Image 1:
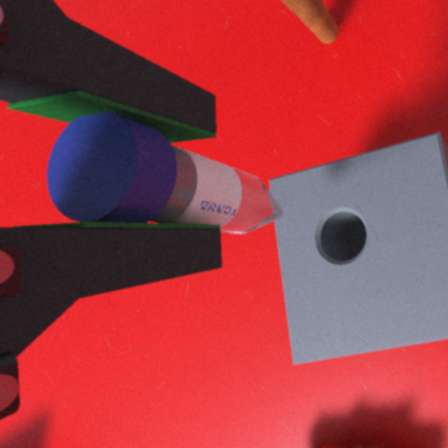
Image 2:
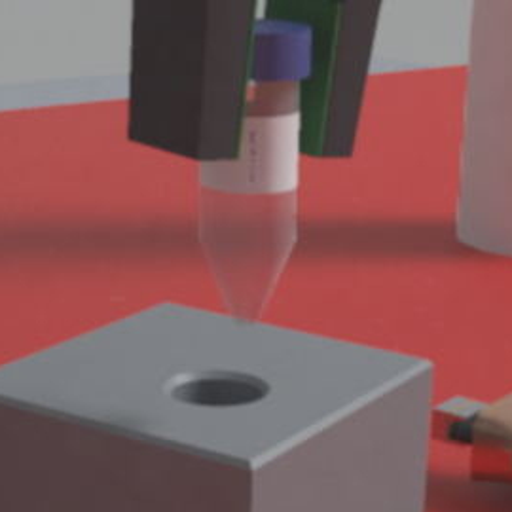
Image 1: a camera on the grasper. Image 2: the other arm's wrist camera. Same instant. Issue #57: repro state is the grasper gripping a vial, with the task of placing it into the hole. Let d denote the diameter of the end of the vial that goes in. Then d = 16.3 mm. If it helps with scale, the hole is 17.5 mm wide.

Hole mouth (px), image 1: (341, 235)
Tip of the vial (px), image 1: (277, 212)
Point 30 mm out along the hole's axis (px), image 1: (288, 224)
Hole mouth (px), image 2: (216, 387)
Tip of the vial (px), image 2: (245, 322)
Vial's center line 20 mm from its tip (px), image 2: (247, 208)
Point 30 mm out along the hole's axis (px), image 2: (217, 230)
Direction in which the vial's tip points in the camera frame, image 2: [-0.05, 0.90, 0.43]
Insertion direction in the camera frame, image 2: [-0.05, 0.90, 0.43]
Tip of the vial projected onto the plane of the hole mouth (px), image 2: (244, 413)
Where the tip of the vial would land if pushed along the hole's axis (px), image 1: (308, 220)
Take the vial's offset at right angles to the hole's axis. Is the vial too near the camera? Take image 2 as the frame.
Yes
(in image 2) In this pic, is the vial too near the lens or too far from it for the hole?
Too near
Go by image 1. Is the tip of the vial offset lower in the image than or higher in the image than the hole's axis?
Higher
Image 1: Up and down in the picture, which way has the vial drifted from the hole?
Up
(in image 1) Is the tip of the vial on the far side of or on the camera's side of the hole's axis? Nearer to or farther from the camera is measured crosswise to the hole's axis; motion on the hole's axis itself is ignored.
Far side
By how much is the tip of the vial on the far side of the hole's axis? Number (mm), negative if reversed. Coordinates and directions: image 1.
+13.9
